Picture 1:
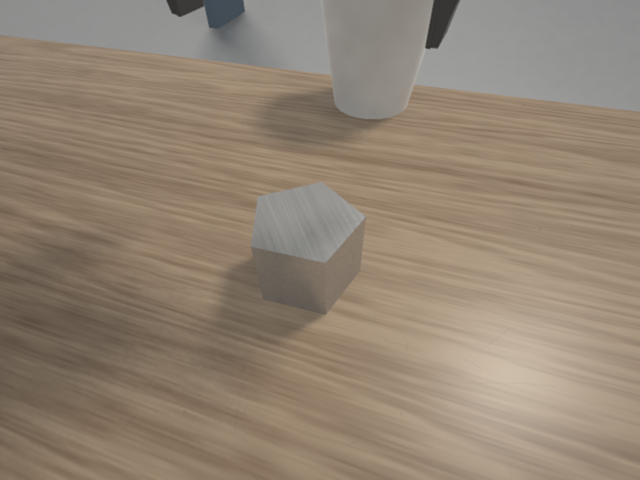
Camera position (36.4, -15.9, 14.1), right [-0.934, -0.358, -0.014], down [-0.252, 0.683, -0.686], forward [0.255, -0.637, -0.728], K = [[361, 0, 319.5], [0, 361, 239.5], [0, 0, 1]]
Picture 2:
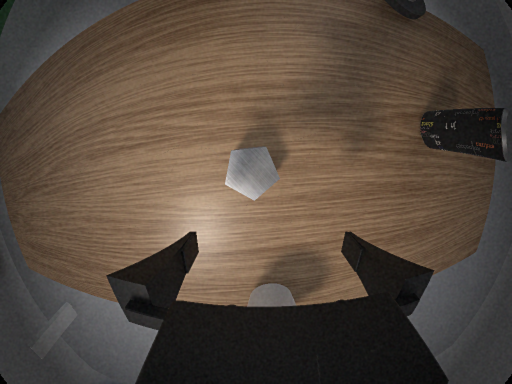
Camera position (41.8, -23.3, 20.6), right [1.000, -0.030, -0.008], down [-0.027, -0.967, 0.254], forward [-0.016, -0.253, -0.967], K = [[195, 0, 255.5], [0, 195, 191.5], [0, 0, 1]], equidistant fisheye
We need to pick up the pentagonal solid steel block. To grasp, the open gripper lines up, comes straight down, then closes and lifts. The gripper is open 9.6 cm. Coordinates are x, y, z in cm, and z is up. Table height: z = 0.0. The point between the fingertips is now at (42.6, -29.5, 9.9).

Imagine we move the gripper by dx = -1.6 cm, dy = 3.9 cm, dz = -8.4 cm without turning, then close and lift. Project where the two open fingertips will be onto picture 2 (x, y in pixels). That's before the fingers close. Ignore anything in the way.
(202, 166) and (298, 167)

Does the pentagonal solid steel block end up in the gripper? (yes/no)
yes

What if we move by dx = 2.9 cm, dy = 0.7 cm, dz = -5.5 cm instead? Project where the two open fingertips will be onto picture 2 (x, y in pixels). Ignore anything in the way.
(246, 204) and (349, 204)

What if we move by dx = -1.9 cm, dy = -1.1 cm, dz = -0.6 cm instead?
(177, 250) and (312, 254)
